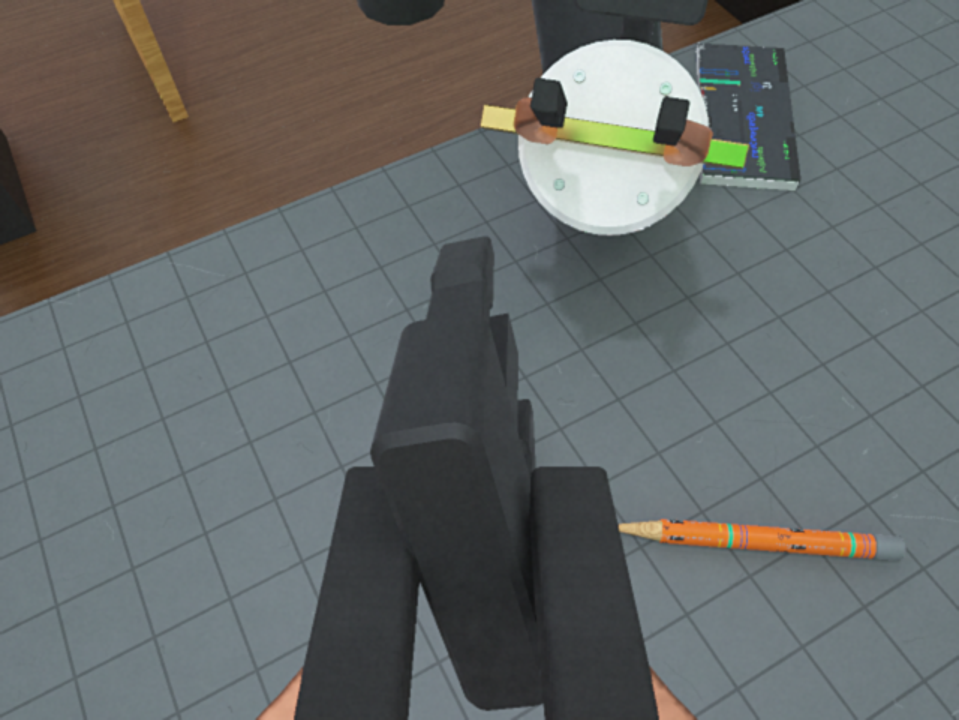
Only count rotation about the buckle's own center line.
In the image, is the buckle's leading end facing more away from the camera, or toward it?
Away
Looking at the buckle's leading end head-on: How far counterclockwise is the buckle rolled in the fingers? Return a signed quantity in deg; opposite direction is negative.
-14
